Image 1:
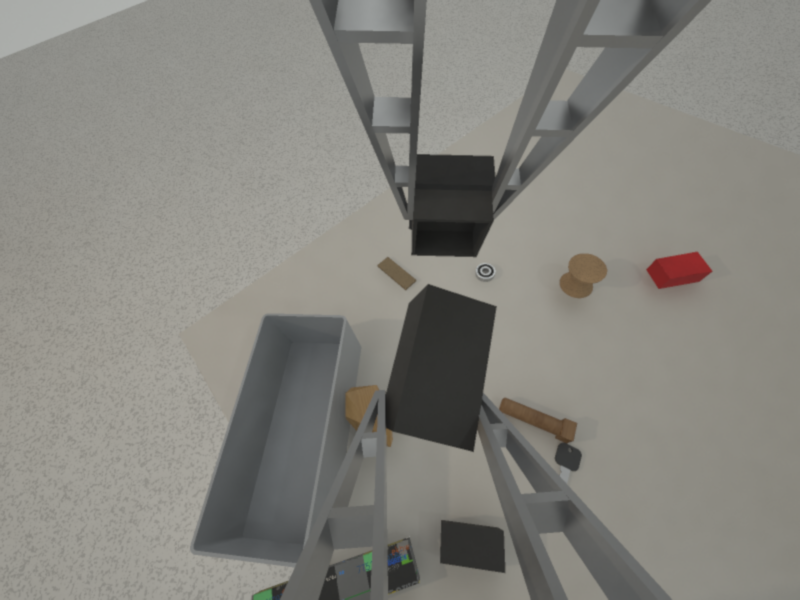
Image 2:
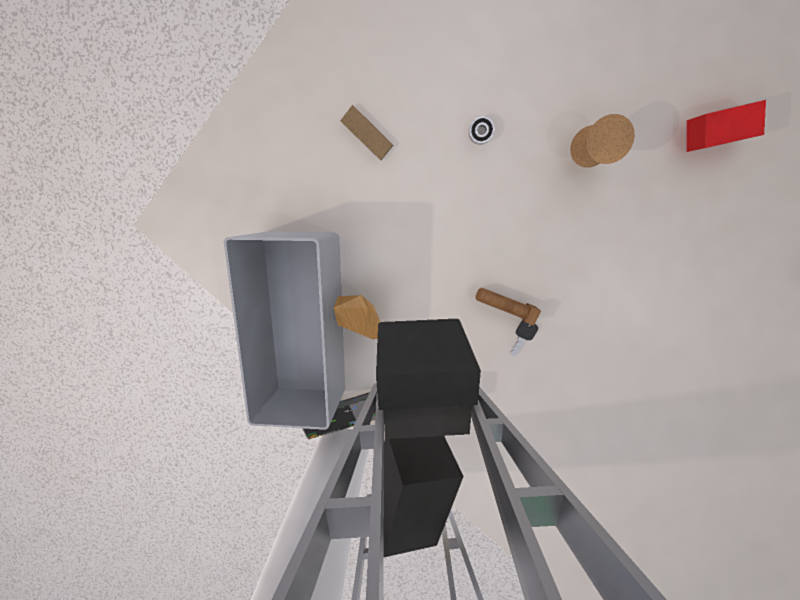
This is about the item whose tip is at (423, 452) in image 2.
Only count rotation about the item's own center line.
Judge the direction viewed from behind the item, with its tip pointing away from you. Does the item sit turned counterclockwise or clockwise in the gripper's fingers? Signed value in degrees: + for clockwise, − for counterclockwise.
14
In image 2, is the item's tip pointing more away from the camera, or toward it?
toward
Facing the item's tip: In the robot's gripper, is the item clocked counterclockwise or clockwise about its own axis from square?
counterclockwise
